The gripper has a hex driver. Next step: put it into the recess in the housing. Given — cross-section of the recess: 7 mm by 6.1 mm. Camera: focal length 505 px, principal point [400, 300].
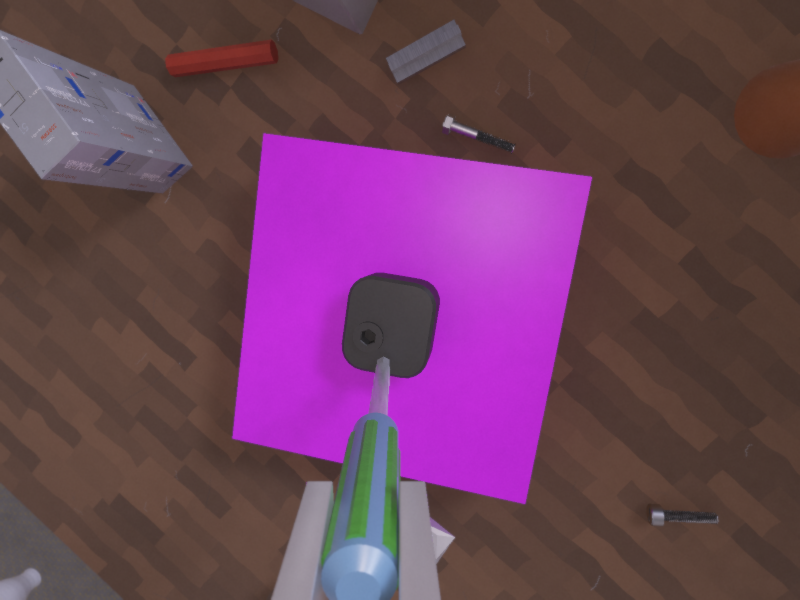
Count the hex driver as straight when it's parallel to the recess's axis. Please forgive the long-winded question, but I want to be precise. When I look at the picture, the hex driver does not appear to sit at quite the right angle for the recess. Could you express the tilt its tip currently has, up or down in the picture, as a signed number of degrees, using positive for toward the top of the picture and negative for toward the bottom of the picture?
+2°
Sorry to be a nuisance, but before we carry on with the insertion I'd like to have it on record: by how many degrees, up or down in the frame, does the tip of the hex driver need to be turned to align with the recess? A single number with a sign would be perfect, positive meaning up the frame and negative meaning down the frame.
-2°
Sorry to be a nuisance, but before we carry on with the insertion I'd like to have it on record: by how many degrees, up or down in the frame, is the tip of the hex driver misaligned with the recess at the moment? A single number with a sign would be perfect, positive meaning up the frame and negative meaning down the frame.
+2°
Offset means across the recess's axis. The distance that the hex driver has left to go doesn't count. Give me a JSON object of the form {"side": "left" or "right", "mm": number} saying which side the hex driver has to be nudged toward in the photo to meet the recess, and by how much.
{"side": "left", "mm": 7.3}
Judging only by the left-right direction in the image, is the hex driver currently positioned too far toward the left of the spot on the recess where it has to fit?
No
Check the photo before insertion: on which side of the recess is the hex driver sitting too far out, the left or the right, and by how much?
The right, 7.3 mm
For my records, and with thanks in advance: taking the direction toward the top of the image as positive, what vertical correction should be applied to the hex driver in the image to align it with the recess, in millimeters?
+11.3 mm
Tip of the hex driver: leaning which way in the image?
Left
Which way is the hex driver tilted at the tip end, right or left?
Left
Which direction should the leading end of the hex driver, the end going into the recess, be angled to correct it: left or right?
right
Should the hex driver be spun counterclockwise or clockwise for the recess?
Clockwise
